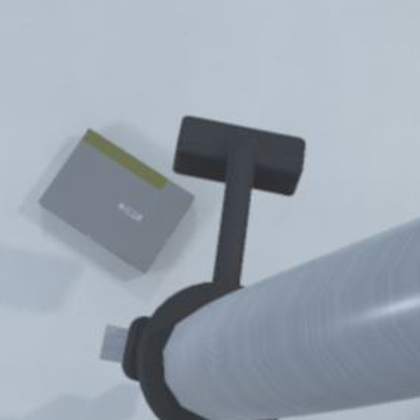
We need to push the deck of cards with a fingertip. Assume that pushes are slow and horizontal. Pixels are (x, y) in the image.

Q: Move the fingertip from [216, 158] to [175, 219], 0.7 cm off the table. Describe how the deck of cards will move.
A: It slides, and turns clockwise by about 25° (seen from above).
